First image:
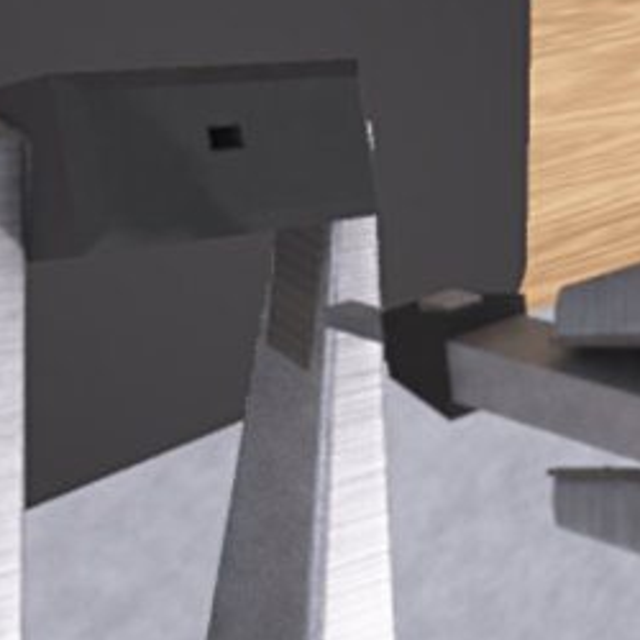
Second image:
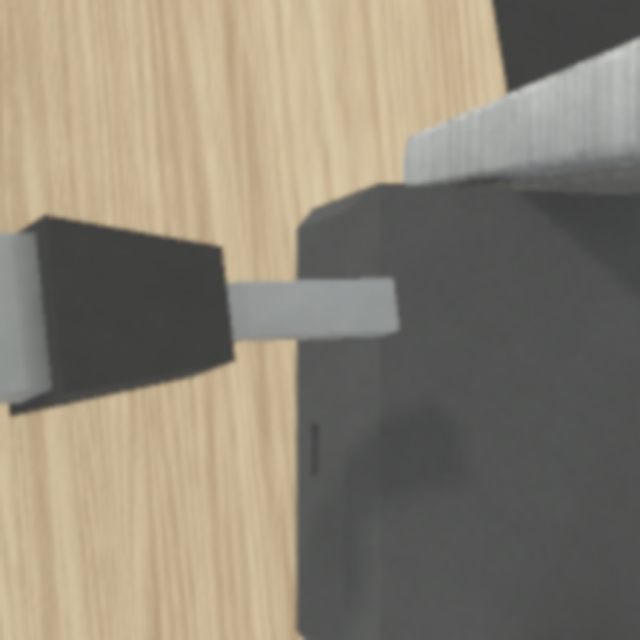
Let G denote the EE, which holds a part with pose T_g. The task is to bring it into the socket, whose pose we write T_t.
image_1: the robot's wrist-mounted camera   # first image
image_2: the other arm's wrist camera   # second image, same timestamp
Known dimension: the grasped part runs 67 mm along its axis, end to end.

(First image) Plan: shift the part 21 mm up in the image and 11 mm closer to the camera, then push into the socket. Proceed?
Not yet. Tilt the part's rear end 11° up in the image and 4° farther from the camera, pivoting on its tip. Roll it 7° clockwise, as seen from its rear end. Then make that move, and push it straight in.
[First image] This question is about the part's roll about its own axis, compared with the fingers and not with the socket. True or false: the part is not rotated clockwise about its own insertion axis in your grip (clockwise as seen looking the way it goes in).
True
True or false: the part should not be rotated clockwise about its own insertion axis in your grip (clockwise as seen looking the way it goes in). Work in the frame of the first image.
False
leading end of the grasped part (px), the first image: (337, 312)
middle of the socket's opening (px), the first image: (226, 136)
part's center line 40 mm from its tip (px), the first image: (571, 381)
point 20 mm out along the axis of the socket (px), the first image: (339, 116)
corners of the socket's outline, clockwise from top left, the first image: (207, 126), (240, 123), (244, 147), (211, 150)
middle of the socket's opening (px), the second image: (313, 450)
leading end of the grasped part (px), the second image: (388, 307)
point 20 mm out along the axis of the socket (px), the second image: (71, 451)
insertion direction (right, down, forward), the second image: [0.92, 0.00, 0.38]
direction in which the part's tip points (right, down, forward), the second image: [0.83, -0.06, 0.55]
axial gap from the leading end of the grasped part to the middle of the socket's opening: 1 mm
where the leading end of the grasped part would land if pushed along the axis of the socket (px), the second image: (395, 307)
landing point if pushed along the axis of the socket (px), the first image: (334, 312)
